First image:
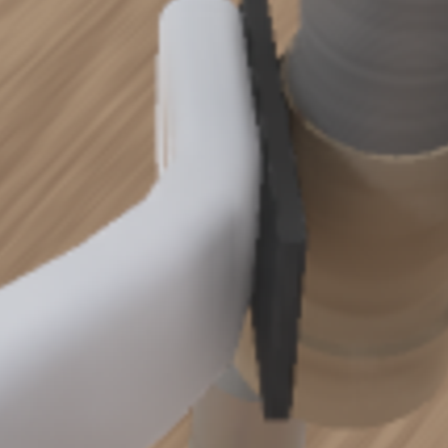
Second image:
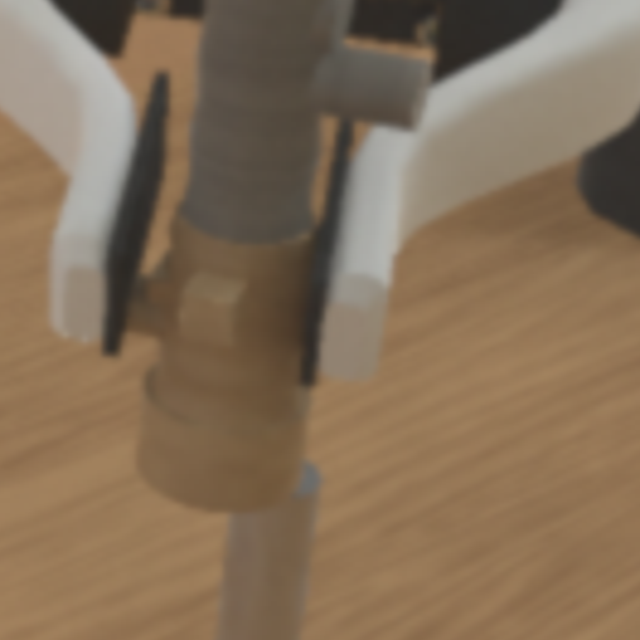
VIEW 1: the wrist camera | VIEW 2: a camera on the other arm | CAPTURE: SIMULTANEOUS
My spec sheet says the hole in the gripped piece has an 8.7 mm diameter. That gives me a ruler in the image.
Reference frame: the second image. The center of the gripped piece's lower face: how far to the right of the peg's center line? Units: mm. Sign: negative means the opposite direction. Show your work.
Leading end at (217, 470), peg at (277, 473)
Gap along the axis ≈ 0.2 mm
Pushed straight on, it lands at (217, 471)
Its miss has a component of 60.0 px to the left
Scale that way ≈ 10.43 px/mm
Offset = 60.0 / 10.43 = 5.8 mm
So: -5.8

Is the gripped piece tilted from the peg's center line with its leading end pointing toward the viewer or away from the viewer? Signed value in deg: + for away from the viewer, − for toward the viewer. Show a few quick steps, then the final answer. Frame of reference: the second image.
If it were straight, the gripped piece would be seen about 59° from end-on
It's seen about 59° from end-on
Its tail end leans 59 - 59 = 0°
So: 0

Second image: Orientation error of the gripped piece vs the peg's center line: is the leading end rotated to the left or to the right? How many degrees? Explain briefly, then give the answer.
Leading end at (217, 470)
30 mm back along its center line: (250, 188)
If it were straight, that would be at (248, 187)
The difference has a component of 1.3 px to the right
At about 11.05 px/mm, that's 1.3 / 11.05 = 0.1 mm
Its tail end leans asin(0.1 / 30) = 0° that way
So: 0°
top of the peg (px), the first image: (259, 351)
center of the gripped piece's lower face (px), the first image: (339, 334)
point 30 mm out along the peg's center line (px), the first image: (301, 67)
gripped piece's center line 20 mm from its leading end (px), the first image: (372, 154)
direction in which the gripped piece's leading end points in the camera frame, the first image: [-0.01, 0.64, 0.77]
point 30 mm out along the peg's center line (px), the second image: (312, 191)
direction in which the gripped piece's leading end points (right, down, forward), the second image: [-0.04, 0.90, 0.43]
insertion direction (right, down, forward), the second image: [-0.03, 0.90, 0.42]
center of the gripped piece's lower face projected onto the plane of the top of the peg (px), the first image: (339, 335)
